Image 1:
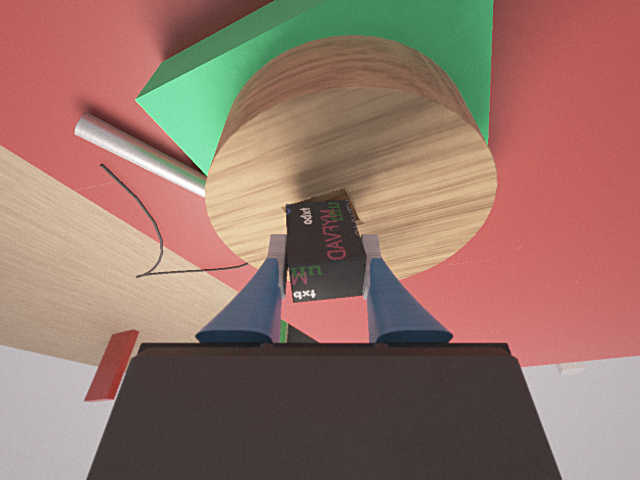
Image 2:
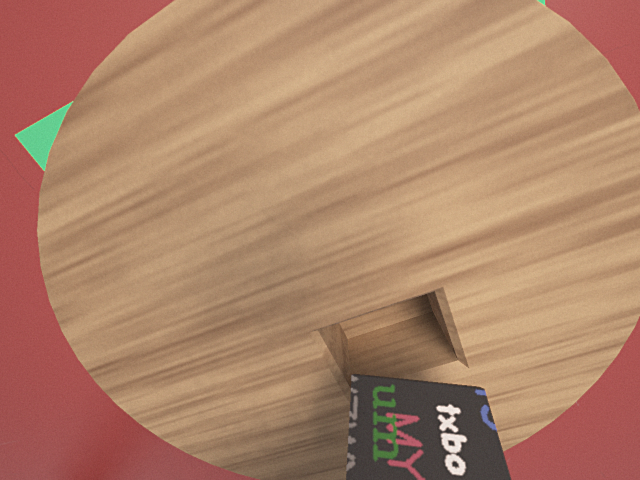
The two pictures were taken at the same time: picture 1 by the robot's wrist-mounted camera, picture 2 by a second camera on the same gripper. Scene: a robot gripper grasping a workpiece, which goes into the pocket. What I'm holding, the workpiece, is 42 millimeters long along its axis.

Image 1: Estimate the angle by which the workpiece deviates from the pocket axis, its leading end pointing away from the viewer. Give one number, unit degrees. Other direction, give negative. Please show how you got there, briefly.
If it were straight, the workpiece would be seen about 50° from end-on
It's seen about 37° from end-on
Its back end leans 50 - 37 = 13° toward the viewer, so its leading end points away from the viewer
=> 13
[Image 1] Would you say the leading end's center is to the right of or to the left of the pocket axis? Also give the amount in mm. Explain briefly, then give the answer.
Leading end at (317, 220), pocket at (324, 215)
Gap along the axis ≈ 9.7 mm
Pushed straight in, it lands at (317, 206)
Its miss has a component of 6.4 px to the left
Scale that way ≈ 1.87 px/mm
Offset = 6.4 / 1.87 = 3.4 mm
=> left, 3.4 mm
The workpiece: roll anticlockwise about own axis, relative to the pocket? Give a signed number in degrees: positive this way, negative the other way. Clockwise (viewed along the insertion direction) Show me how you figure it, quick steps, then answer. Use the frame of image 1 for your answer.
Across its leading end, its midline runs from (289, 222) to (345, 217)
Matched to the pocket, that would run from (292, 230) to (343, 209)
So it's rolled about 23° clockwise
=> -23
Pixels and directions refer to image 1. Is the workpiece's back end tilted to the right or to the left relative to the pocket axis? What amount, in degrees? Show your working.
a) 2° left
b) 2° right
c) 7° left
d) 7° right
Leading end at (317, 220)
30 mm back along its center line: (324, 261)
If it were straight, that would be at (316, 271)
The difference has a component of 8.0 px to the right
At about 2.28 px/mm, that's 8.0 / 2.28 = 3.5 mm
Its back end leans asin(3.5 / 30) = 7° that way, so its leading end points to the left
=> d
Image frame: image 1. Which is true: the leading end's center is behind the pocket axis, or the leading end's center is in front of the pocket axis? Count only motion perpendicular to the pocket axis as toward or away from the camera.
in front
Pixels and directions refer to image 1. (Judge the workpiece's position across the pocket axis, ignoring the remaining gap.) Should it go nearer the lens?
No
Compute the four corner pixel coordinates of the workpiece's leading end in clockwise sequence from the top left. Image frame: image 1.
(287, 204), (345, 199), (344, 234), (291, 239)
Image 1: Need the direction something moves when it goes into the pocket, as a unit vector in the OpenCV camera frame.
[0.00, -0.81, 0.59]
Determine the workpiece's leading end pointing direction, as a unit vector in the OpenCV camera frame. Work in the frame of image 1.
[-0.12, -0.65, 0.75]
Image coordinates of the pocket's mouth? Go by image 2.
(391, 351)
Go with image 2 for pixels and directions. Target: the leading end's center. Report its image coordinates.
(409, 400)
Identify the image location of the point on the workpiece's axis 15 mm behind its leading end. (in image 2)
(415, 471)
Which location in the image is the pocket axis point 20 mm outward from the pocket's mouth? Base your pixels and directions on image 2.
(408, 420)
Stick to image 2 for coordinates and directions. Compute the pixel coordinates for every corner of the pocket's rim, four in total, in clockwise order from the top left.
(317, 335), (437, 295), (460, 365), (352, 396)
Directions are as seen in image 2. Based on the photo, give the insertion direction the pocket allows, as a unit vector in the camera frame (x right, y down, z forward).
[0.01, -0.42, 0.91]
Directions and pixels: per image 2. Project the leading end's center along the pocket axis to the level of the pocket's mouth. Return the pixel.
(400, 370)
